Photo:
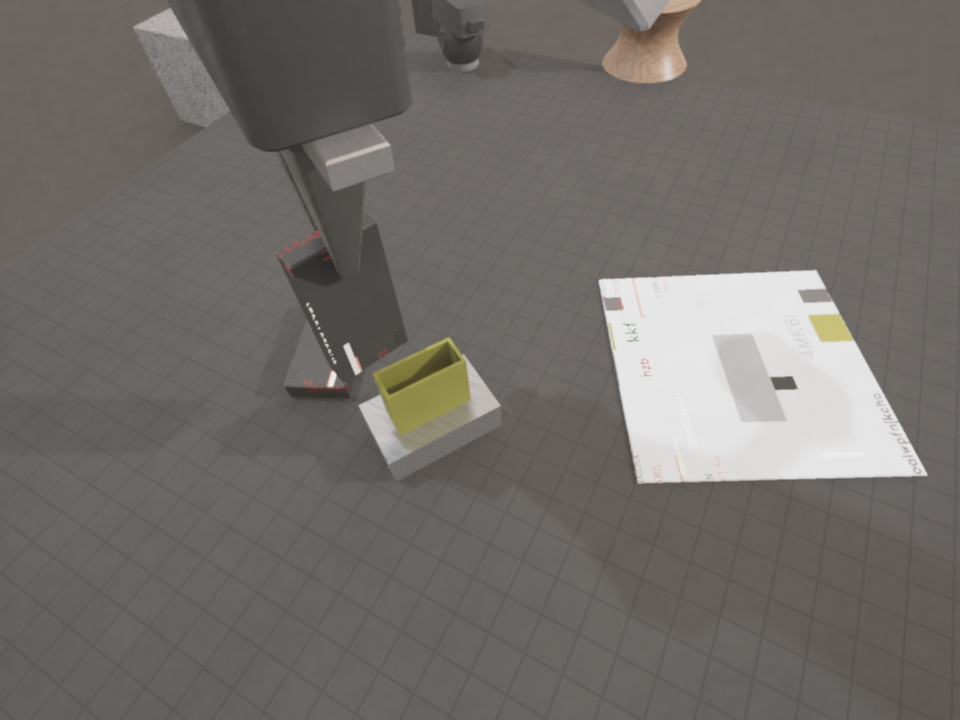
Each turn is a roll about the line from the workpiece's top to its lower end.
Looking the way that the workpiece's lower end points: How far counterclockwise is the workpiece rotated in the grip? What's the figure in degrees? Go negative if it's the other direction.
10.1
